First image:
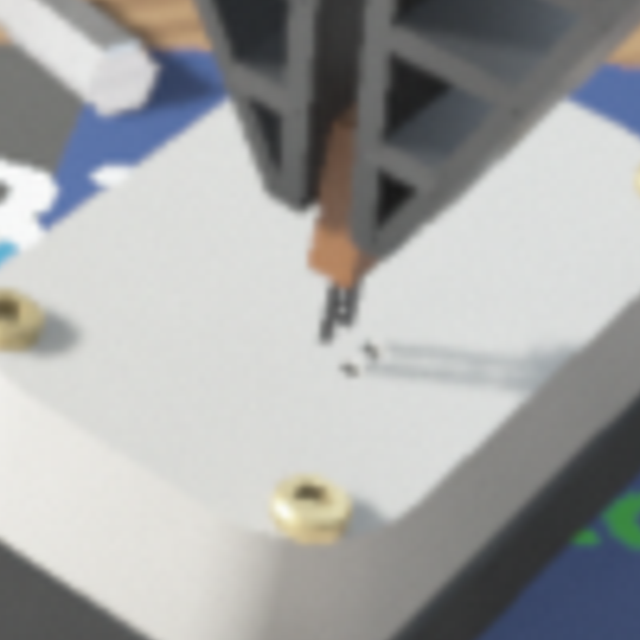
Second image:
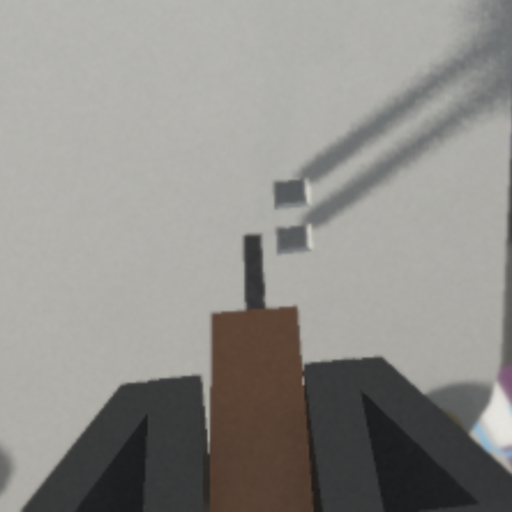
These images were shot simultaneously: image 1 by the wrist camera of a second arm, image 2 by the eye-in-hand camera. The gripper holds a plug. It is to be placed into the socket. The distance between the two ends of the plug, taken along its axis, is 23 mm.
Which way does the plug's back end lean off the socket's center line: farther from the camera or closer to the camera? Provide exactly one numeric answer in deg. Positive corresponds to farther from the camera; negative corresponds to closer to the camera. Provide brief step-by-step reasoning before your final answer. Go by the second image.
If it were straight, the plug would be seen about 43° from end-on
It's seen about 41° from end-on
Its back end leans 43 - 41 = 2° closer to the camera, so its tip points farther from the camera
=> -2
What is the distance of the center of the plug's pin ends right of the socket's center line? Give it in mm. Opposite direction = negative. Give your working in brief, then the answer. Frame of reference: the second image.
Tip at [254, 264], socket at [293, 216]
Gap along the axis ≈ 2.2 mm
Pushed straight in, it lands at [252, 238]
Its miss has a component of 42.8 px left
Scale that way ≈ 16.9 px/mm
Offset = 42.8 / 16.9 = 2.5 mm
=> -2.5
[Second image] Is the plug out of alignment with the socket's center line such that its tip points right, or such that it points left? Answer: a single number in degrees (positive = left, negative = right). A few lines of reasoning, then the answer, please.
Tip at [254, 264]
10 mm back along its center line: [259, 397]
If it were straight, that would be at [265, 400]
The difference has a component of 5.5 px left
At about 19.45 px/mm, that's 5.5 / 19.45 = 0.3 mm
Its back end leans asin(0.3 / 10) = 2° that way, so its tip points right
=> -2
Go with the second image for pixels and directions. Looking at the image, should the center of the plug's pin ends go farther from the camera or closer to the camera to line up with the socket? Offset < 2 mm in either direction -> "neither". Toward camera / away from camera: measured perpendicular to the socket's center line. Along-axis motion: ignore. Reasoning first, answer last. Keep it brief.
The second image: tip at [254, 264], socket at [293, 216]
The first image: tip at [336, 332], socket at [363, 359]
Let g be the gap along the axis, d the offset away from the second image's camera, and s the offset to the right in the second image
s ≈ -2.5 mm
In the second image it looks 2.4 mm out along the axis: 0.66 g + 0.75 d + 0.02 s = 2.4
In the first image it looks 1.6 mm out along the axis: 0.78 g - 0.57 d - 0.24 s = 1.6
Solving: g = 2.2 mm, d = 1.3 mm
=> neither
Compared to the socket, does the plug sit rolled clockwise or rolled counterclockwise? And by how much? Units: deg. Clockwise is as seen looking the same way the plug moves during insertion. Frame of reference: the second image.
0°
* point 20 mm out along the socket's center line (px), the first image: [405, 176]
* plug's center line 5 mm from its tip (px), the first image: [345, 286]
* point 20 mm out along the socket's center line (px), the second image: [328, 505]
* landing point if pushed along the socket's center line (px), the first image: [331, 352]
